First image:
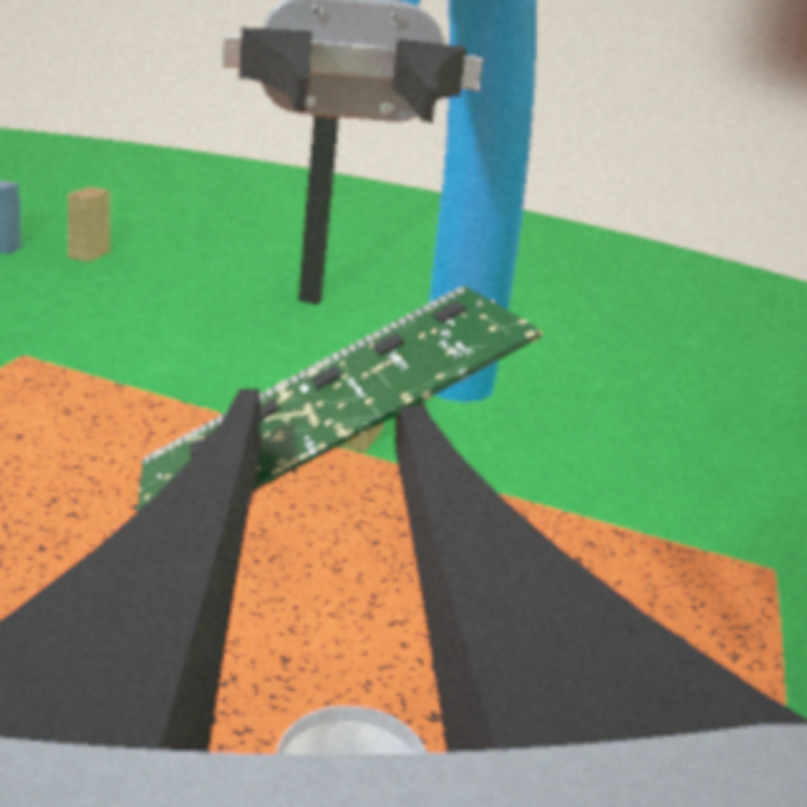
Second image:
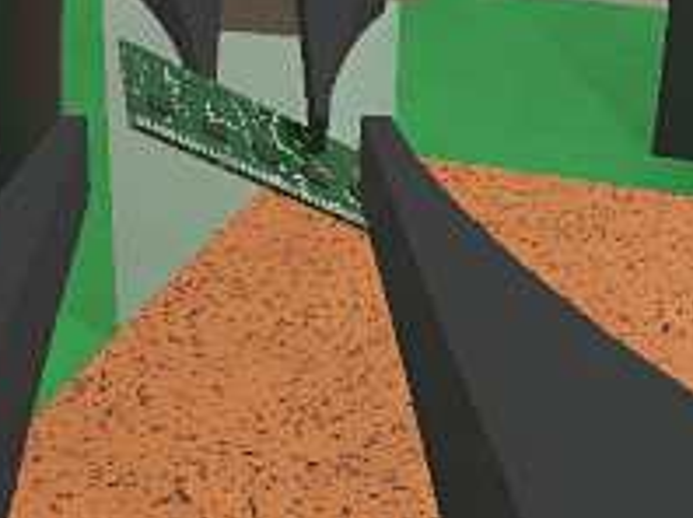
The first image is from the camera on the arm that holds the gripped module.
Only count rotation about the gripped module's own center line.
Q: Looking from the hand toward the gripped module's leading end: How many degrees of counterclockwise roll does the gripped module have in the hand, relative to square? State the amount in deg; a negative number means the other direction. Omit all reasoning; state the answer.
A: +27

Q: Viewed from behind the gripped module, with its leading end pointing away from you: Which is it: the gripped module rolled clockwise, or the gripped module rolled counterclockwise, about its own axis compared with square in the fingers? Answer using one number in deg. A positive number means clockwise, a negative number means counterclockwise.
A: -27

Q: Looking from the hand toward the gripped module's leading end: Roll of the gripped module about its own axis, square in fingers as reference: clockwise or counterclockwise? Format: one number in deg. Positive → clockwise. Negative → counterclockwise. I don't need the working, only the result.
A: -27
